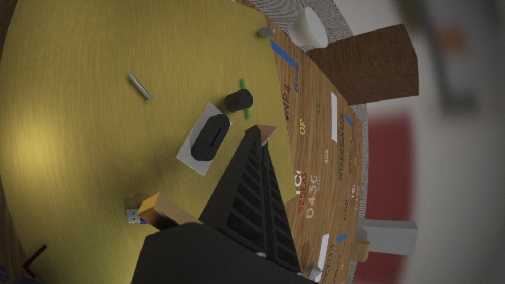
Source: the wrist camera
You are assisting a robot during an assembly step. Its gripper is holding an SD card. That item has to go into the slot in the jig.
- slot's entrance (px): (216, 136)
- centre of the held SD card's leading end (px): (247, 133)
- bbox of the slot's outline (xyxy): [210, 126, 221, 147]
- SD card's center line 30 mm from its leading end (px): (266, 138)
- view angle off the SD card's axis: 30 degrees
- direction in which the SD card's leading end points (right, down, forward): [-0.51, -0.16, 0.85]
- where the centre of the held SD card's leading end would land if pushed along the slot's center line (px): (218, 138)
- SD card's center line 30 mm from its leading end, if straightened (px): (273, 129)
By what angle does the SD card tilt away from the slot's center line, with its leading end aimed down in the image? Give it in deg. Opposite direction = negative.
-11
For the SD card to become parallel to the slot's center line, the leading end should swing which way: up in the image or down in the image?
down
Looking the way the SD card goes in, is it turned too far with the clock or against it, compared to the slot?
With it
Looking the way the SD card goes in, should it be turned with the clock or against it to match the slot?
Against it
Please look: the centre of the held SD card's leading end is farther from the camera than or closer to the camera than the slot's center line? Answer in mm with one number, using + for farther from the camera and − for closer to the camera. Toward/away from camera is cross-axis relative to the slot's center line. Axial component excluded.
+3
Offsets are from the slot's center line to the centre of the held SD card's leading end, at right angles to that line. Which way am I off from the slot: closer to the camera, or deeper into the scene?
Deeper into the scene.
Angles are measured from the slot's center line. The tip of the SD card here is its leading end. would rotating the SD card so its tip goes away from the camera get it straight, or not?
no
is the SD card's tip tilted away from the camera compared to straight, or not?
yes
